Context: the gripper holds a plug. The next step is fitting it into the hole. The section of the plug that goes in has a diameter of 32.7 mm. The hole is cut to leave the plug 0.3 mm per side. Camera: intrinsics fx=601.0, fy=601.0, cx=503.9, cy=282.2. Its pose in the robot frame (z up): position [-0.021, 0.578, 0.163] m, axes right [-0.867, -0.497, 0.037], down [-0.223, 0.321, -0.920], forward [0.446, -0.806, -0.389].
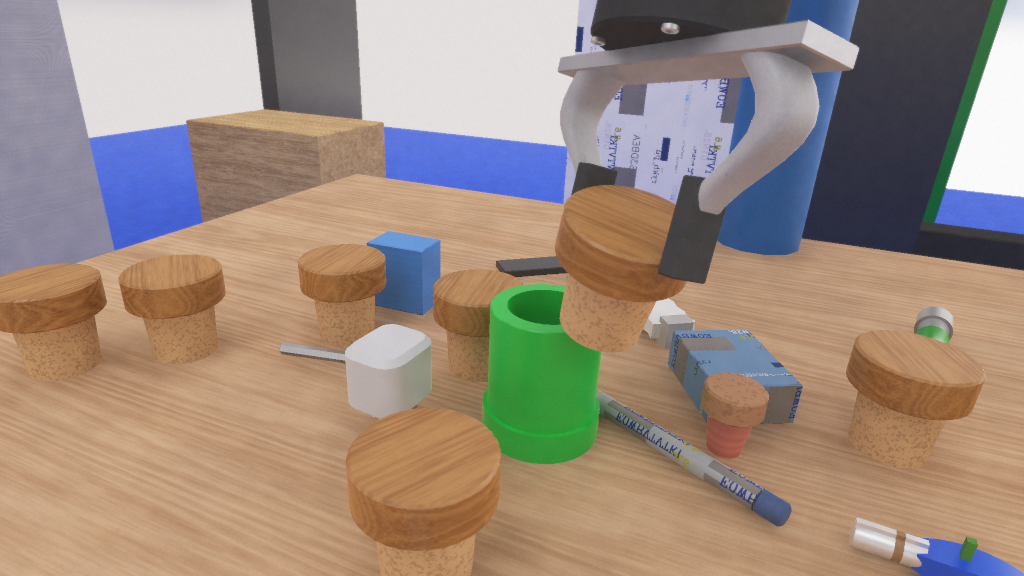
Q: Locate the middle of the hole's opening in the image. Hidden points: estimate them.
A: (547, 306)
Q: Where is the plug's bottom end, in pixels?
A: (599, 323)
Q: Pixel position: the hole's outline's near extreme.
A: (544, 324)
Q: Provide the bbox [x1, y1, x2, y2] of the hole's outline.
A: [507, 289, 588, 324]
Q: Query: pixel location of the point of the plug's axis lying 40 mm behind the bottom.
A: (628, 233)
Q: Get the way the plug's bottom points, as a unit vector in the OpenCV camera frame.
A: [-0.15, 0.78, 0.61]
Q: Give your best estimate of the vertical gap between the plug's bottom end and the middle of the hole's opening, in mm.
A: 4 mm
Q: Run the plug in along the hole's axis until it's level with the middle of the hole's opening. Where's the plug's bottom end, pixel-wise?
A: (598, 334)
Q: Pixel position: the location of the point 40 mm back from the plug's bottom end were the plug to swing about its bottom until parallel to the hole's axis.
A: (610, 219)
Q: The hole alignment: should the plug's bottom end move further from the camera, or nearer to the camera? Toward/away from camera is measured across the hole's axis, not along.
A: further
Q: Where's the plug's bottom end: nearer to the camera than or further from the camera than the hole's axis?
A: nearer
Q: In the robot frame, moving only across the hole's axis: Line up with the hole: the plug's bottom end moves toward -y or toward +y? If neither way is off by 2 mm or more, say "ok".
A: -y
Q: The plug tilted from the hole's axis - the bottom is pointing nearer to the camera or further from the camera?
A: further
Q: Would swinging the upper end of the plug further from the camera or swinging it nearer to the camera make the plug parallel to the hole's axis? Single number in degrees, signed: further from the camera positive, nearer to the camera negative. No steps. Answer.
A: 14
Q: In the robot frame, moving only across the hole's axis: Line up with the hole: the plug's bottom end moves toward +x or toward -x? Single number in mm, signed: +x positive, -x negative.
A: 26
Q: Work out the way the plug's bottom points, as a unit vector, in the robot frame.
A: [0.22, -0.17, -0.96]
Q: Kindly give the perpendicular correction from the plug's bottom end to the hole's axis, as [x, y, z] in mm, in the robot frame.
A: [26.4, -11.3, 0.0]
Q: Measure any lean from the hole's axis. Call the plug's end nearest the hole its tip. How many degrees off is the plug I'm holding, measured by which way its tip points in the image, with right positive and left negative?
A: -8°
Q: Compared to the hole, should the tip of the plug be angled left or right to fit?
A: Right.
